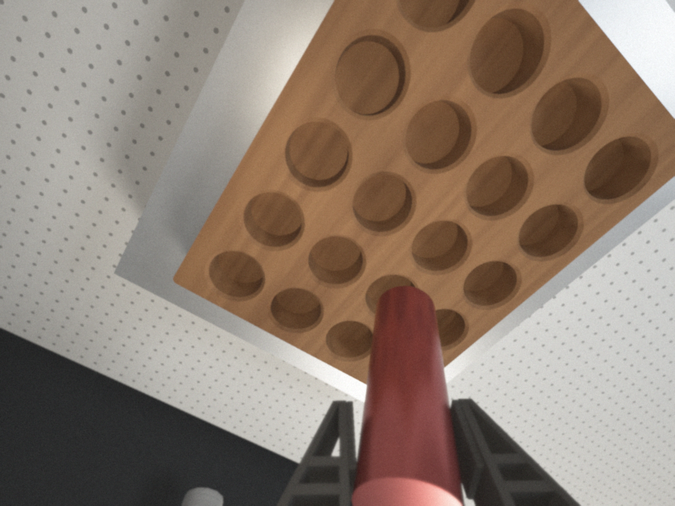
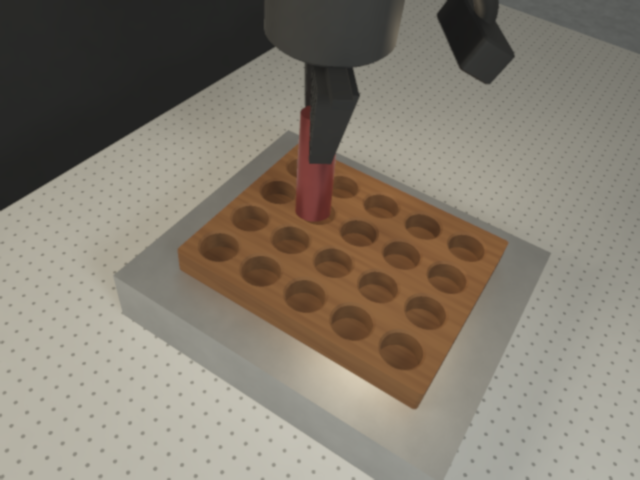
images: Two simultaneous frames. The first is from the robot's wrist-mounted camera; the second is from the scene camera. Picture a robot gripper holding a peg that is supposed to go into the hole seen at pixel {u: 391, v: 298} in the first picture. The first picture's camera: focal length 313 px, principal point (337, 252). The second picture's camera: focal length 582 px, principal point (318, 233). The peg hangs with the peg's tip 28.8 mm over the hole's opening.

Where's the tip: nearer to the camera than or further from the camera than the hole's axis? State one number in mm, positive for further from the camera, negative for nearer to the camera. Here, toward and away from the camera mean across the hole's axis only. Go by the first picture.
-12.9
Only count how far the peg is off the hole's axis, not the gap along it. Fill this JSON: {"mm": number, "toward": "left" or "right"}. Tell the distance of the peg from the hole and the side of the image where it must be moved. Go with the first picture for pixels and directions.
{"mm": 4.6, "toward": "left"}
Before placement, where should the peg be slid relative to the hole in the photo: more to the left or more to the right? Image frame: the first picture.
It should be slid more to the left.
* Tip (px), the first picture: (405, 310)
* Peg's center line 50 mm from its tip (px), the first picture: (406, 412)
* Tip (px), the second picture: (312, 211)
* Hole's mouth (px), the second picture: (291, 238)
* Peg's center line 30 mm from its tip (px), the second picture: (315, 174)
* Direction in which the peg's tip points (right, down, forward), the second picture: [-0.07, 0.81, 0.58]
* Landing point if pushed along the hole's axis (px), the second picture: (309, 239)
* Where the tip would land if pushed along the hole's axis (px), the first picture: (394, 276)
